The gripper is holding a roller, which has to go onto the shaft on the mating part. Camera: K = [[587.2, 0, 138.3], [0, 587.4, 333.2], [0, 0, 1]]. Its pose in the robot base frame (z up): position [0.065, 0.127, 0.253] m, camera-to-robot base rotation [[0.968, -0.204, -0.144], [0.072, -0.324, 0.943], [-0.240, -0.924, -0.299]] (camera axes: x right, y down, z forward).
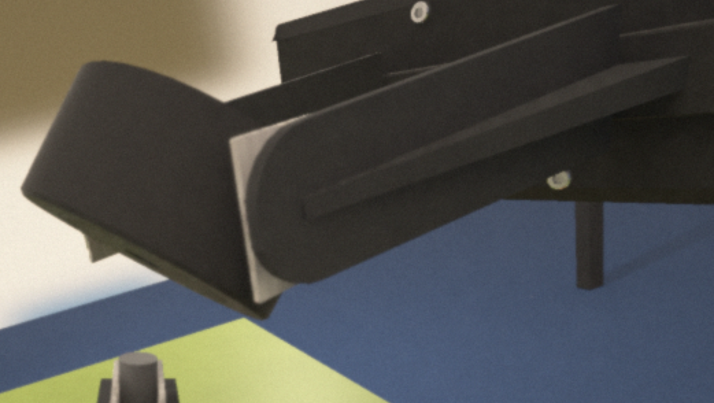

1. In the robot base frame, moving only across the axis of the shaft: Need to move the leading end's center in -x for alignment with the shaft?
Yes
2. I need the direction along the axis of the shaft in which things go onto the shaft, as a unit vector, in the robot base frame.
[-0.24, -0.03, -0.97]
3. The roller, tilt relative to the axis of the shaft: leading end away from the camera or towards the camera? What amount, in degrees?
13° towards
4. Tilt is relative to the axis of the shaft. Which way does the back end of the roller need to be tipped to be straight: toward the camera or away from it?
The back end needs to be tipped toward the camera.
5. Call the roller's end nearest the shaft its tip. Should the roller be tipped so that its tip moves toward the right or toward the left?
Its tip should move toward the right.
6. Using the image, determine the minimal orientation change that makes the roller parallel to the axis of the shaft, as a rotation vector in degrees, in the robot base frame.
[14, -27, -3]
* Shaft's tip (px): [138, 358]
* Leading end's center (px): [143, 259]
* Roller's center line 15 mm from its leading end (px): [183, 182]
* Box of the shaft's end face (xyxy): [118, 351, 157, 364]
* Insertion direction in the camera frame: [0.00, 0.96, 0.30]
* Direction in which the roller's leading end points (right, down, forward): [-0.46, 0.89, 0.06]
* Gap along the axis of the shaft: 18.9 mm
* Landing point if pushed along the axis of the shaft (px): [142, 361]
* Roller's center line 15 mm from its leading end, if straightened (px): [143, 170]
